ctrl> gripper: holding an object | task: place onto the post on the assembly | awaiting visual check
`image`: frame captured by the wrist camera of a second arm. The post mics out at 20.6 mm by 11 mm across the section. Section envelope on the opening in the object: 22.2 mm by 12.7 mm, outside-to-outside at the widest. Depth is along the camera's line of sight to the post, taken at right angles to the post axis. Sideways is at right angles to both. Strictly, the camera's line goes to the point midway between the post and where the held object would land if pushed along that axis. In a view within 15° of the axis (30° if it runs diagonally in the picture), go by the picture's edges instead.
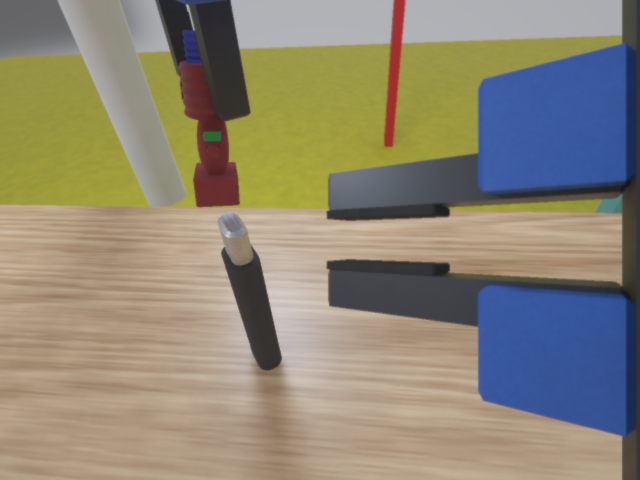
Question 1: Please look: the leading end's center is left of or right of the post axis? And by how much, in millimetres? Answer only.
Left, 2.4 mm

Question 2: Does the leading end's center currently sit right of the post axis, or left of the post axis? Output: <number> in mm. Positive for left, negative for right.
2.4

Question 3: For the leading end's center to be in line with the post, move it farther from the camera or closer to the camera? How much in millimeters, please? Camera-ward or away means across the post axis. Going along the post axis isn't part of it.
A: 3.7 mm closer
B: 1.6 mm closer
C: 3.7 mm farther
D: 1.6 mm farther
A

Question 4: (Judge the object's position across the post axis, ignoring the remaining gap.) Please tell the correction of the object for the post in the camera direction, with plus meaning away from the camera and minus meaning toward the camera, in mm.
-3.7 mm

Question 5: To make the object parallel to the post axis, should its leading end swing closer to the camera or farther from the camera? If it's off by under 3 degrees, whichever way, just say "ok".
Farther

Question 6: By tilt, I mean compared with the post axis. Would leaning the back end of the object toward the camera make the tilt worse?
No

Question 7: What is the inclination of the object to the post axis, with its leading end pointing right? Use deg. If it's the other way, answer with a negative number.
-10

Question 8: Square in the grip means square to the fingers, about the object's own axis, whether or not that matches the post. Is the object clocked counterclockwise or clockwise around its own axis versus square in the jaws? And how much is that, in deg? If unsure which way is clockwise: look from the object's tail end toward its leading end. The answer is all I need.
Clockwise, 16 degrees

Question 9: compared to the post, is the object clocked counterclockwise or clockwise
clockwise

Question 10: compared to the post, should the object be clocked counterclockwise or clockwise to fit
counterclockwise
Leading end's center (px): (218, 195)
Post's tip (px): (230, 221)
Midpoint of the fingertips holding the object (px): (209, 93)
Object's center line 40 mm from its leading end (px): (210, 104)
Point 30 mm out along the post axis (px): (216, 167)
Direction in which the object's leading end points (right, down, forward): [-0.05, 0.88, 0.46]
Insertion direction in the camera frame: [0.05, 0.76, 0.65]
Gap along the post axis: 13.9 mm
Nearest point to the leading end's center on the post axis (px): (224, 198)
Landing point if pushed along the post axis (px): (225, 218)
